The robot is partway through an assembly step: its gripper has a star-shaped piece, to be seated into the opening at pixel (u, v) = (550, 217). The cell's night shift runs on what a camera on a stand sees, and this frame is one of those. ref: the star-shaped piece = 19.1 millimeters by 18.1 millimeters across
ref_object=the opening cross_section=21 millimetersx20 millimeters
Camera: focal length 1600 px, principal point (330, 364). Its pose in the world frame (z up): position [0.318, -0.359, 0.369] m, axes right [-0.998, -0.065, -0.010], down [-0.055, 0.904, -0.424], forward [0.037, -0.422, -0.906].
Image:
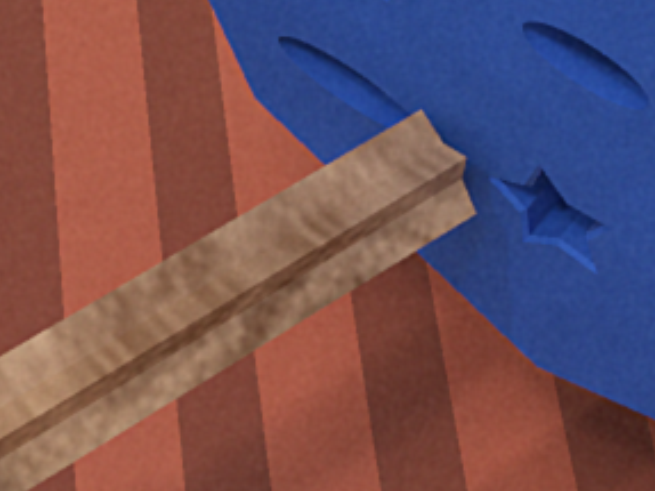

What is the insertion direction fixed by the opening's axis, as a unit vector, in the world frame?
[-0.57, -0.82, 0.00]
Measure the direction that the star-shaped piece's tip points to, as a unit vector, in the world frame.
[-0.77, -0.63, -0.04]
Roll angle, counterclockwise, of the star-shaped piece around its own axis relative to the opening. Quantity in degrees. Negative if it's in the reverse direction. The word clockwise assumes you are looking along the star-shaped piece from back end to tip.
21
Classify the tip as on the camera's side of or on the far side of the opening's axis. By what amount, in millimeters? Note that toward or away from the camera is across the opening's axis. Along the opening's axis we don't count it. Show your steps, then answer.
Tip at (441, 163), opening at (550, 217)
Gap along the axis ≈ 2.8 mm
Pushed straight in, it lands at (451, 152)
Its miss has a component of 15.5 px away from the camera
Scale that way ≈ 2.91 px/mm
Offset = 15.5 / 2.91 = 5.3 mm
So: far side, 5.3 mm
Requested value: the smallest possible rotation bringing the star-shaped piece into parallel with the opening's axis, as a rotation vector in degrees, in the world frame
[-2, 1, 16]
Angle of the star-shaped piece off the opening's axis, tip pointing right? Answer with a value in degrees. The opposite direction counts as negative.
16
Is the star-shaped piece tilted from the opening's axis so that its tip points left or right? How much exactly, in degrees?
right, 16°
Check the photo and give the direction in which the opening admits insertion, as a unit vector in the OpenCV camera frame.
[0.62, -0.71, 0.33]
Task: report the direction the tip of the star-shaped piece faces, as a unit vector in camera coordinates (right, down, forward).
[0.81, -0.51, 0.28]
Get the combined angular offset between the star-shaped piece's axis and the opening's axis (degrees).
16°
